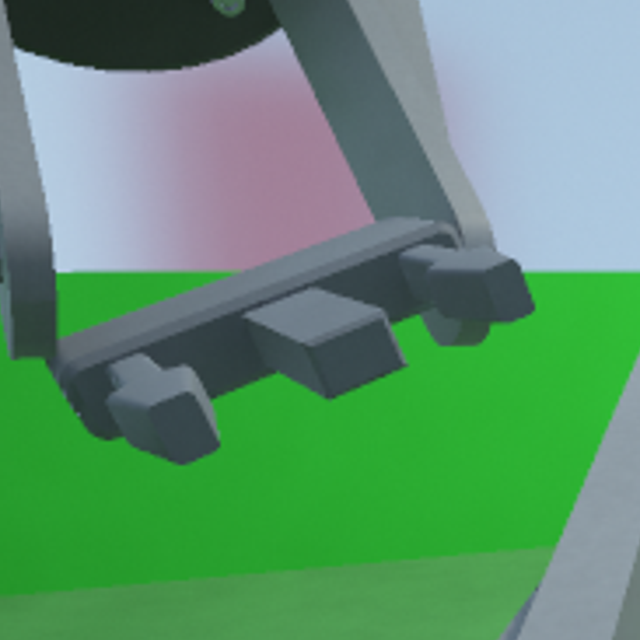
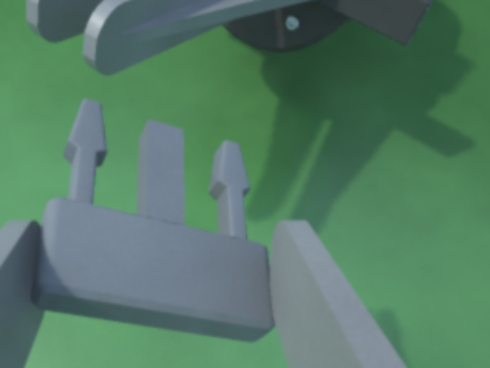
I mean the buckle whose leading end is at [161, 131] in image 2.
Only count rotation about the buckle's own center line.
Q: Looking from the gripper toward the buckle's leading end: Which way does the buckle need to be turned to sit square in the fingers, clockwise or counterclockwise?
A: Counterclockwise
